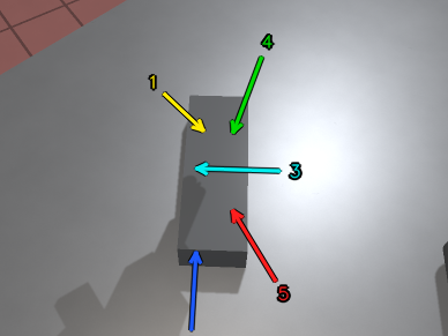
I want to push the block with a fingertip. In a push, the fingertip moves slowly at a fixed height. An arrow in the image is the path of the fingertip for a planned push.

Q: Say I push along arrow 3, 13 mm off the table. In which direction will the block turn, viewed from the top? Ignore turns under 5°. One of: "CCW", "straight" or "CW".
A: CCW
